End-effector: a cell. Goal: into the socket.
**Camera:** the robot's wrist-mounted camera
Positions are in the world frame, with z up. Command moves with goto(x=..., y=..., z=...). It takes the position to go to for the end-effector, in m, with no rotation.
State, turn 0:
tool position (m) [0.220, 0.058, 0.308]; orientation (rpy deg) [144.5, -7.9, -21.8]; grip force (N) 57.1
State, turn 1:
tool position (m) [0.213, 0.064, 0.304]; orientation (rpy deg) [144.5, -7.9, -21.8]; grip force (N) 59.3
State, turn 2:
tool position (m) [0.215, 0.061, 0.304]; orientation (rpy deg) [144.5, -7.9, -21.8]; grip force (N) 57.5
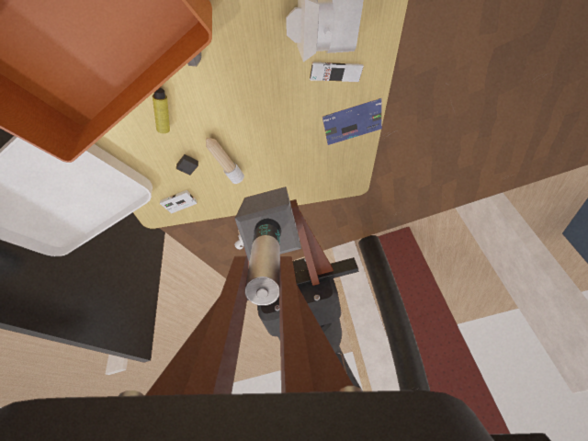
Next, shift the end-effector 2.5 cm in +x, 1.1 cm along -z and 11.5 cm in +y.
goto(x=0.240, y=0.176, z=0.293)
